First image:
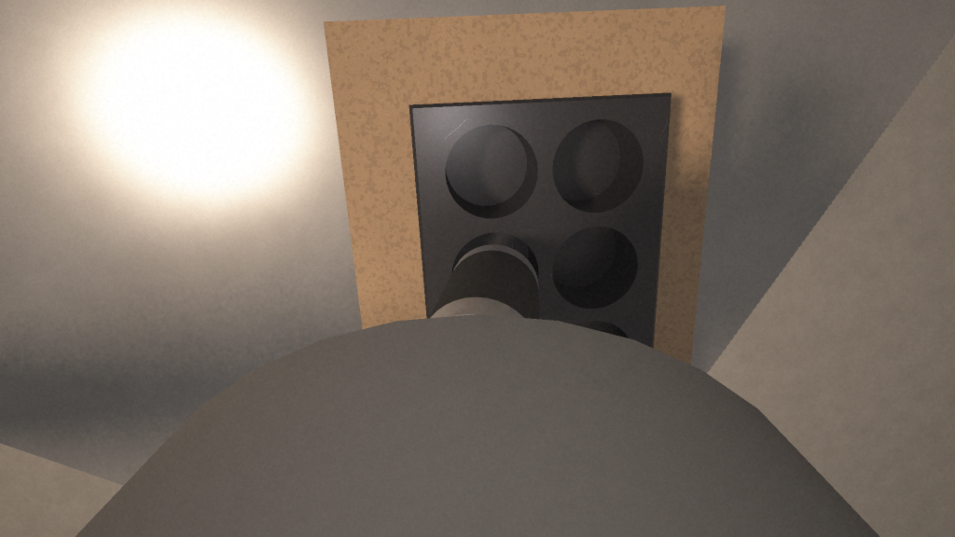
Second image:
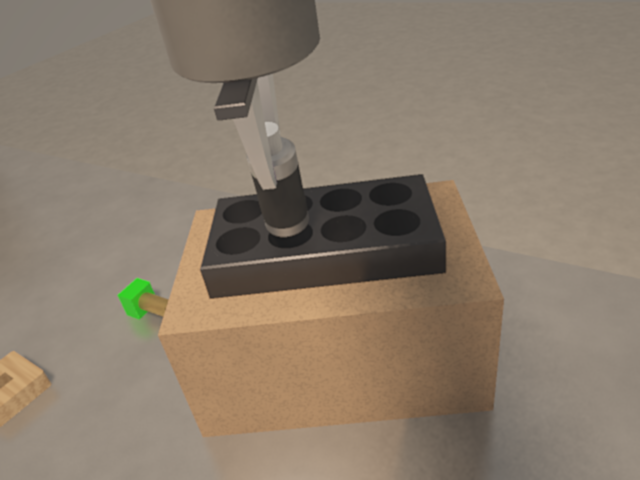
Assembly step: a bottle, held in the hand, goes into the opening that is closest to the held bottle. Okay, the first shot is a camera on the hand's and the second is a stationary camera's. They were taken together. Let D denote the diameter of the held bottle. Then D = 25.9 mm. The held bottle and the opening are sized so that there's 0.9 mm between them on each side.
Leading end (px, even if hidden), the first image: (494, 284)
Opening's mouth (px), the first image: (495, 274)
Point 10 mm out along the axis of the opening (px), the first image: (498, 285)
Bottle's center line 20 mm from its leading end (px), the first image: (488, 310)
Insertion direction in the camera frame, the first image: [-0.06, -0.30, 0.95]
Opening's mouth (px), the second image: (290, 234)
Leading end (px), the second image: (287, 222)
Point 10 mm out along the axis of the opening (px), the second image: (287, 220)
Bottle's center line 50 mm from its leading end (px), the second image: (271, 155)
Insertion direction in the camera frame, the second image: [0.13, 0.80, 0.59]
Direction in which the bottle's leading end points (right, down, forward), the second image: [0.12, 0.68, 0.72]
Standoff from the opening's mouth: 9 mm
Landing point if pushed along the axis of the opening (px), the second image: (290, 235)
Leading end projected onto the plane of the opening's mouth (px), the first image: (492, 274)

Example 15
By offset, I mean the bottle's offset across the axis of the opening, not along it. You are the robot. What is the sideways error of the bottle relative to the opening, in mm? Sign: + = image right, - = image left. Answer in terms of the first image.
-1 mm

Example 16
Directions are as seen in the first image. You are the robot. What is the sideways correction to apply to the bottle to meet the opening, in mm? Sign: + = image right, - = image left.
+1 mm

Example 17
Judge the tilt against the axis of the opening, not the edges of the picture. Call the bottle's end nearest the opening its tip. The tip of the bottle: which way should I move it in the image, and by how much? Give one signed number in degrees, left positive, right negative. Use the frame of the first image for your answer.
10°

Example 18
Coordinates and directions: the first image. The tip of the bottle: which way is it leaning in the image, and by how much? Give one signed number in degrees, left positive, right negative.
-10°

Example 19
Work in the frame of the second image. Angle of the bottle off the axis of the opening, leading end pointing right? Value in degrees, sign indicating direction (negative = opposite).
+1
